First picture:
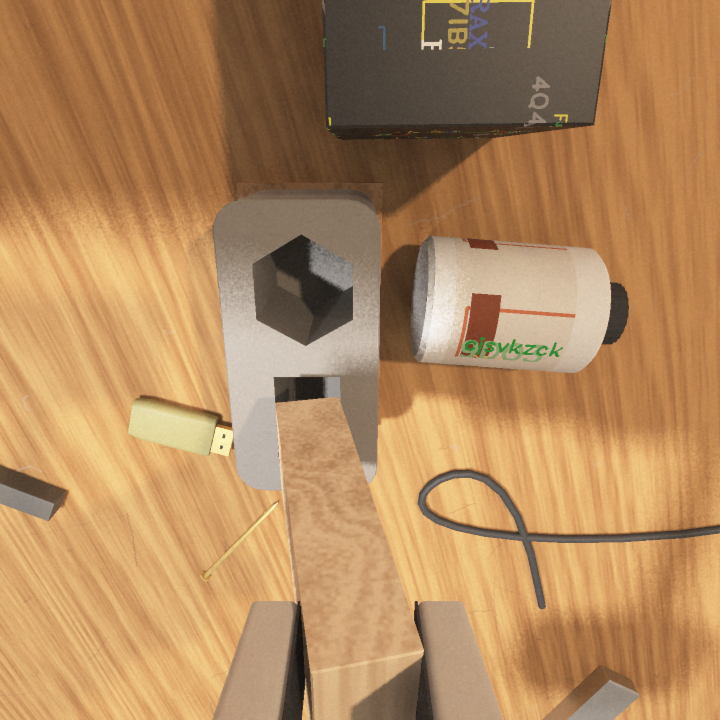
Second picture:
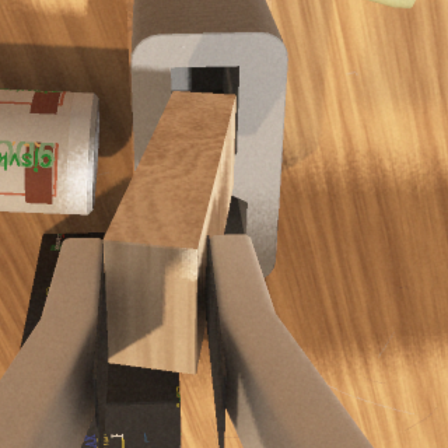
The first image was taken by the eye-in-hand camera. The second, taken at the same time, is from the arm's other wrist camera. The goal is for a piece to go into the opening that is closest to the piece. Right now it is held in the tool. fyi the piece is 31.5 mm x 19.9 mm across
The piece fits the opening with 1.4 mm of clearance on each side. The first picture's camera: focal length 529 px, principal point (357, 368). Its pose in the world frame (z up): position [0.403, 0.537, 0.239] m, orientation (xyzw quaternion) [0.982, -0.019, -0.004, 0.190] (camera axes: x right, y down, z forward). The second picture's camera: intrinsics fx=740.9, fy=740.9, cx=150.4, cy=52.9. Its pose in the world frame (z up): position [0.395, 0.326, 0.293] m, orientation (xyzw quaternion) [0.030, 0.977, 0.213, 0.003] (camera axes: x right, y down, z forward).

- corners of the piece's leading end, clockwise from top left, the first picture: (275, 402), (338, 396), (339, 474), (280, 481)
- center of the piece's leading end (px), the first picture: (308, 440)

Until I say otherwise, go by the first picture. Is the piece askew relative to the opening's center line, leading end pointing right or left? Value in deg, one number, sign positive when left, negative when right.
+12.7
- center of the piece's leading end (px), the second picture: (203, 138)
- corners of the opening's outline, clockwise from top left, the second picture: (171, 67), (239, 66), (236, 154), (172, 156)
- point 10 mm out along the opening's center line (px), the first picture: (306, 435)
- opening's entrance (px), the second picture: (204, 112)
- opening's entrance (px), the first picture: (308, 421)
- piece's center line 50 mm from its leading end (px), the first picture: (333, 558)
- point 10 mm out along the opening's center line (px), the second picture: (207, 127)
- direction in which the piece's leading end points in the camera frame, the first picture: [-0.20, -0.46, 0.86]

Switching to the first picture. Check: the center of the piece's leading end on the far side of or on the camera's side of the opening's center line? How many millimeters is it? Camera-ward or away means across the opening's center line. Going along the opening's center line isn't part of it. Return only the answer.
camera's side, 1.3 mm

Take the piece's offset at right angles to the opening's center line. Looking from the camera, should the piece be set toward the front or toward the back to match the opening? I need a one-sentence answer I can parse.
It should be set toward the back.

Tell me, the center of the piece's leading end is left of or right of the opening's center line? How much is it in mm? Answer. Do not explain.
right, 1.2 mm
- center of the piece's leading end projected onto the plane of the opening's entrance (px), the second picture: (200, 115)
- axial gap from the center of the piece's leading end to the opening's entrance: 15.0 mm
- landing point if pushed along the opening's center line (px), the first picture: (312, 419)

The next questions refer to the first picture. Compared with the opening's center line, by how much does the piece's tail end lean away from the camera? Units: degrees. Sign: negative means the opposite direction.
+3.9

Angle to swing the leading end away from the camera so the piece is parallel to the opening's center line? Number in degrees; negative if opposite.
+3.9
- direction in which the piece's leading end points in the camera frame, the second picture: [0.20, -0.31, 0.93]

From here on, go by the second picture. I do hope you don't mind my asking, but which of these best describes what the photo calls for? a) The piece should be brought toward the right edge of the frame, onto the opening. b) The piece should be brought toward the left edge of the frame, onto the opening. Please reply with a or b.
a

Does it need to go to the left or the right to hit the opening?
right
